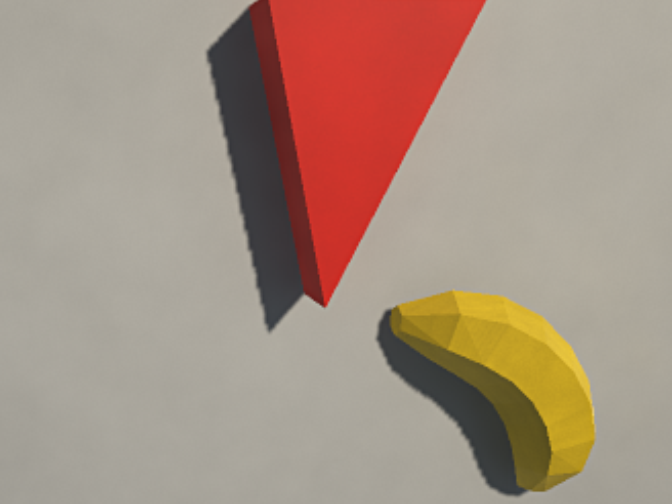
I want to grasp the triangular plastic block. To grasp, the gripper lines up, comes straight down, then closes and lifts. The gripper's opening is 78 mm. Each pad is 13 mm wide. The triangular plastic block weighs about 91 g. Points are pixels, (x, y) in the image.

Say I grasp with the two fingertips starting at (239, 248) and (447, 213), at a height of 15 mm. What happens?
It's held firmly, and lifts cleanly.
